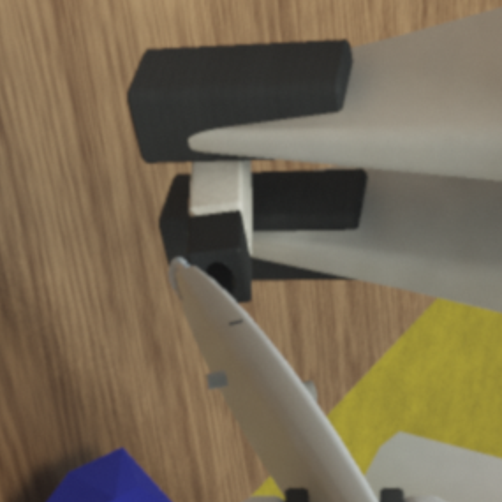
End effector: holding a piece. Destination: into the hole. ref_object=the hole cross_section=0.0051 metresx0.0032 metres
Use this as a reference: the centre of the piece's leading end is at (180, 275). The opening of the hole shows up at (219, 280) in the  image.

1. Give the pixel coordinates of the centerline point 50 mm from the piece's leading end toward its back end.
(297, 445)

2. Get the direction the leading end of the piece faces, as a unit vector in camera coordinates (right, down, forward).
[-0.23, -0.29, 0.93]

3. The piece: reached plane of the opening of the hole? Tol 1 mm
Yes

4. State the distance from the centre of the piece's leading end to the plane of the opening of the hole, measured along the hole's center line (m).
0.0010 m

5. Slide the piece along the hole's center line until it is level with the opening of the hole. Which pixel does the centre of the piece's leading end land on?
(180, 270)

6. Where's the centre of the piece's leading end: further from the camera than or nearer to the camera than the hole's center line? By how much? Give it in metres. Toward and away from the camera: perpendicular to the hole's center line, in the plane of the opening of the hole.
Nearer, 0.0012 m

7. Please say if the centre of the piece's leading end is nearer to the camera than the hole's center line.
Yes

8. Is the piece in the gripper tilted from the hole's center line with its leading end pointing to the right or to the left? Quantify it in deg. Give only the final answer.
Left, 12.0°

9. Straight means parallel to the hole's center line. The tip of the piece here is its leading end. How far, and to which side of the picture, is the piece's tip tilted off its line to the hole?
12.0° to the left

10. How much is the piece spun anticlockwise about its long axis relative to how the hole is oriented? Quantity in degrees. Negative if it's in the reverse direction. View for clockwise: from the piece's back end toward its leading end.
-2.1

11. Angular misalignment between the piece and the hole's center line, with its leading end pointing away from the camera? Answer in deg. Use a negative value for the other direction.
24.1

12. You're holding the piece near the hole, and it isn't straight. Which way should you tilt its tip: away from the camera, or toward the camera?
toward
